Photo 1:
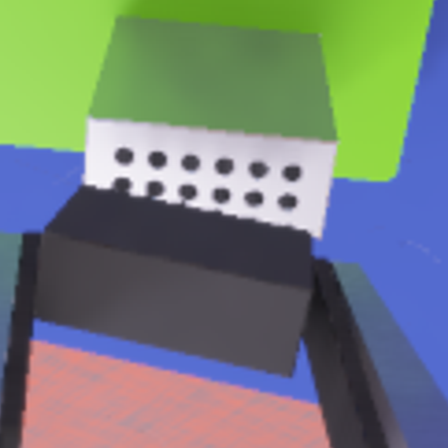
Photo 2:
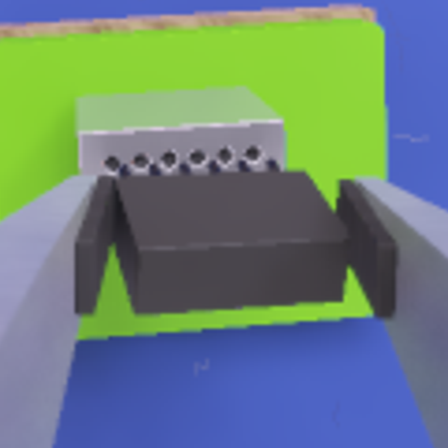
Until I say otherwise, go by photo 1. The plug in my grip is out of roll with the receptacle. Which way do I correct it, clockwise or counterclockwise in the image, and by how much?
Counterclockwise, by 4°.

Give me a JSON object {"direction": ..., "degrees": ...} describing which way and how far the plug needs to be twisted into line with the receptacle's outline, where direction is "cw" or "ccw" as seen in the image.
{"direction": "ccw", "degrees": 4}

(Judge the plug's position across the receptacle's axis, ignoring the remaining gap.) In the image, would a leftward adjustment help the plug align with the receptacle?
No

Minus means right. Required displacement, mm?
-1.1 mm

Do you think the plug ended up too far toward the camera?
No

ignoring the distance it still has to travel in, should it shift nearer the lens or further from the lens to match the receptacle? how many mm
nearer the lens, 1.3 mm

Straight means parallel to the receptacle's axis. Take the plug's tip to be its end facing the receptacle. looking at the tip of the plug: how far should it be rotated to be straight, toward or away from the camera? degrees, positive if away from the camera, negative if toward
-15°

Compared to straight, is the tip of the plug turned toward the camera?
No

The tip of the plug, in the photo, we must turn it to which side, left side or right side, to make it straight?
left

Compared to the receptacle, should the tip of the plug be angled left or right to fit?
Left.
